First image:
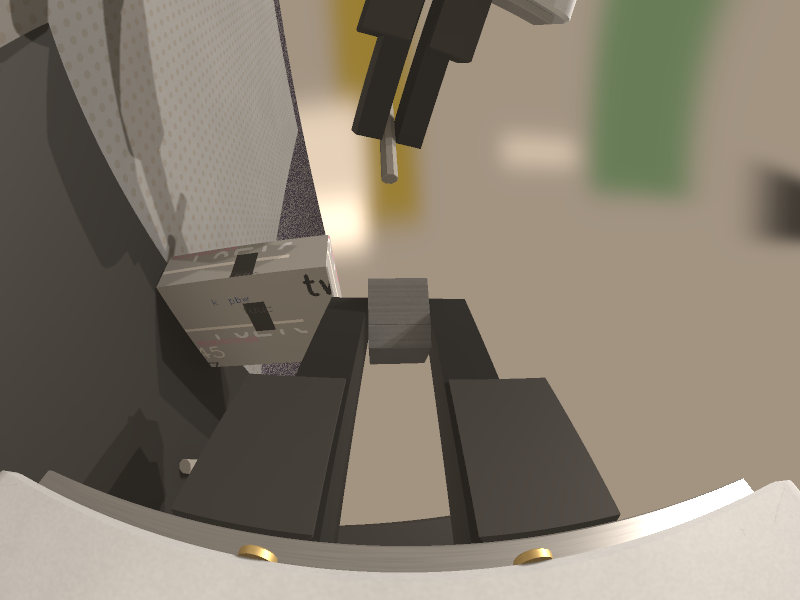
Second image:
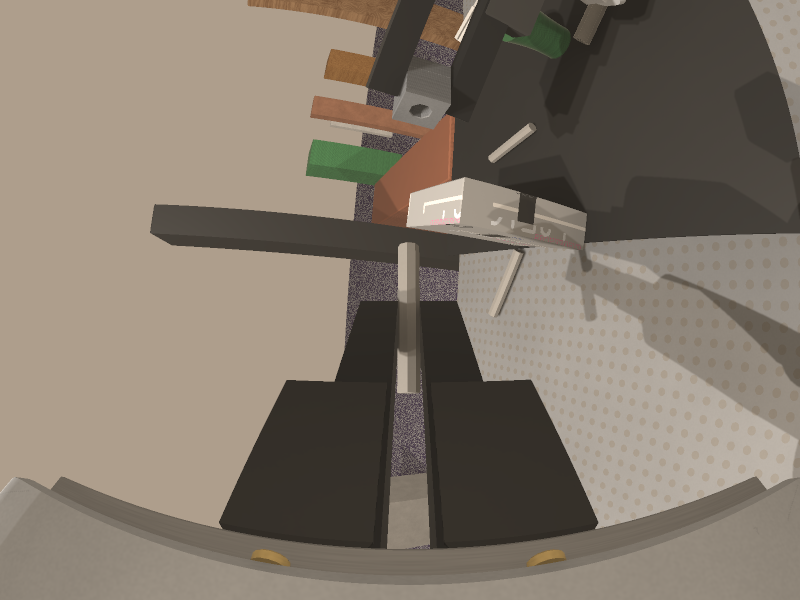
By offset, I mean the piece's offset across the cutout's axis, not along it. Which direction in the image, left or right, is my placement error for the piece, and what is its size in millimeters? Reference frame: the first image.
Left, 1.0 mm
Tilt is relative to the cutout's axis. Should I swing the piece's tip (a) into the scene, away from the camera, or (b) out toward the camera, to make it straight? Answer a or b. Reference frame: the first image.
b
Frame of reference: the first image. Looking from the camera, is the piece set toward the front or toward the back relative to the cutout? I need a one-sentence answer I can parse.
It is set toward the back.
